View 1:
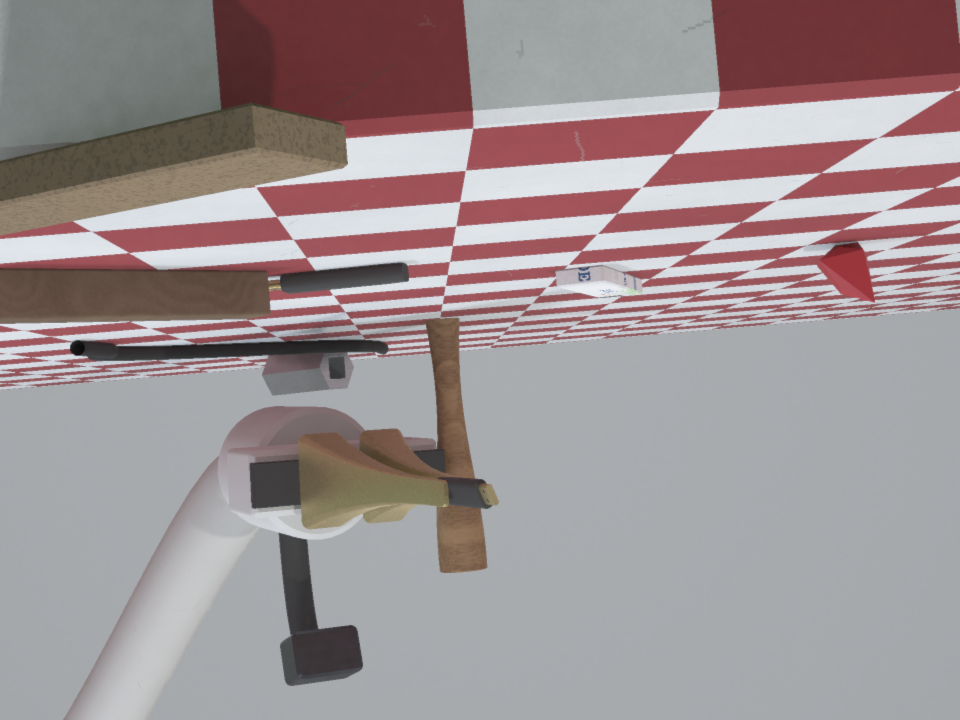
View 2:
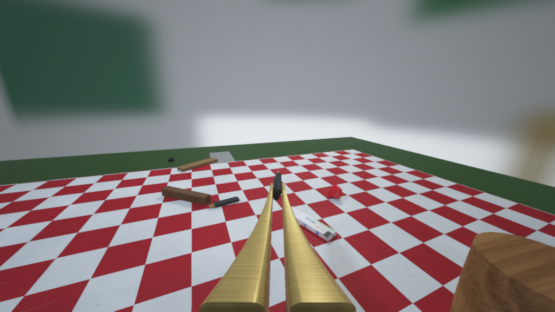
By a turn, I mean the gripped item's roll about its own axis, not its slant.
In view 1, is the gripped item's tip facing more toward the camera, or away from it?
Toward
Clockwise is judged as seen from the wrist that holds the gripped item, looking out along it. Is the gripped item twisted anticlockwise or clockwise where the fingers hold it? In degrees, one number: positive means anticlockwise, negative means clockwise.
-23
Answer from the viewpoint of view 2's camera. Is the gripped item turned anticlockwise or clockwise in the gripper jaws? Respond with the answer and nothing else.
Clockwise
